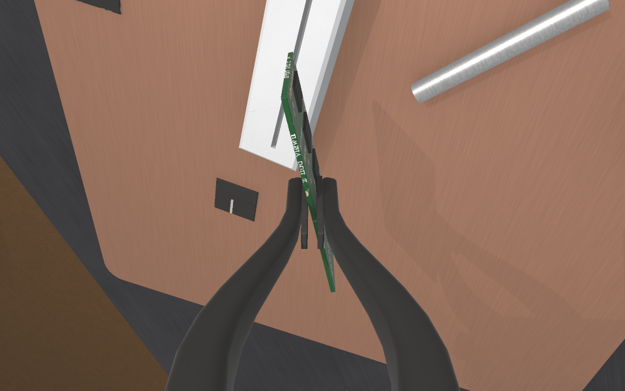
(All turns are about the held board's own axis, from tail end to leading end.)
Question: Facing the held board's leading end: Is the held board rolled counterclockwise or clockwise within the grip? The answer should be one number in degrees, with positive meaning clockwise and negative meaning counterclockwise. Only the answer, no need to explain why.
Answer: 12
